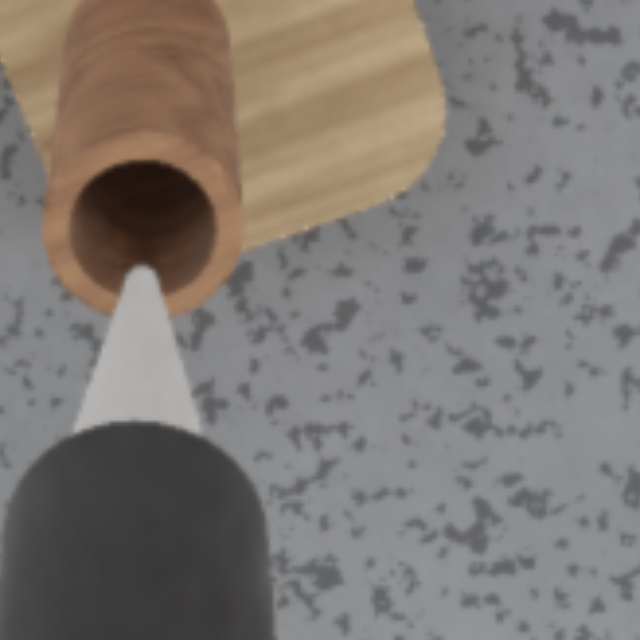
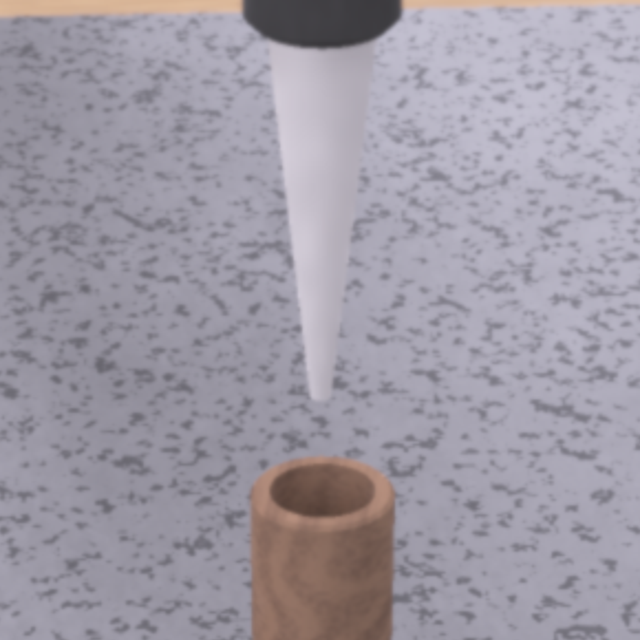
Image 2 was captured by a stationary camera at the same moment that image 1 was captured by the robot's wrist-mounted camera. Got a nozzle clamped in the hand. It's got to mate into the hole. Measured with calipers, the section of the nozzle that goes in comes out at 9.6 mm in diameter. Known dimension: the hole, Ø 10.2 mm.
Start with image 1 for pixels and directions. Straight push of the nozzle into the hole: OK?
Yes. It's lined up and straight, so guide it straight in.

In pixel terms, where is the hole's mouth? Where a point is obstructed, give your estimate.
(142, 230)

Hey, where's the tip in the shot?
(141, 280)

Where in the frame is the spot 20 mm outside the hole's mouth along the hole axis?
(140, 343)

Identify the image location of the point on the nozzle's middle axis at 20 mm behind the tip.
(138, 407)

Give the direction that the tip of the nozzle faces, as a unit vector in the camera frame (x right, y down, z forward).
[0.01, -0.41, 0.91]

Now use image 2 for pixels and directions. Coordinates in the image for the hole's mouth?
(322, 490)

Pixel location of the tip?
(320, 396)

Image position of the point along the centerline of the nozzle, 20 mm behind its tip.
(321, 196)

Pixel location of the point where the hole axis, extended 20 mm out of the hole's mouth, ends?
(322, 299)

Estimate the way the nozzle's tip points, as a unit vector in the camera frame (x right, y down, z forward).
[0.01, 0.81, 0.59]

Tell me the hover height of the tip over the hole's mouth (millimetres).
10.0 mm

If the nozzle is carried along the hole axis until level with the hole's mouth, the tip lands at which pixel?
(320, 489)

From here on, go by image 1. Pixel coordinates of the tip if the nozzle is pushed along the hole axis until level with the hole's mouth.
(143, 227)
